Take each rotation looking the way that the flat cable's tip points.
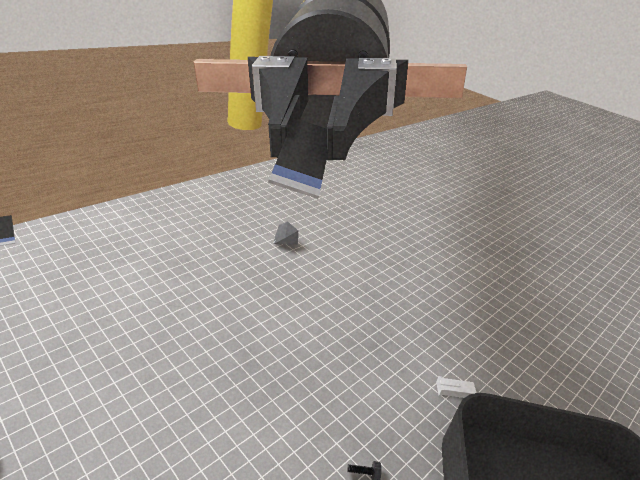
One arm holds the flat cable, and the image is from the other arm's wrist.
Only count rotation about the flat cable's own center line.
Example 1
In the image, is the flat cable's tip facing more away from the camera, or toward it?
toward

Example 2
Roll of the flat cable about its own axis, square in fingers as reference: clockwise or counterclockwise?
counterclockwise
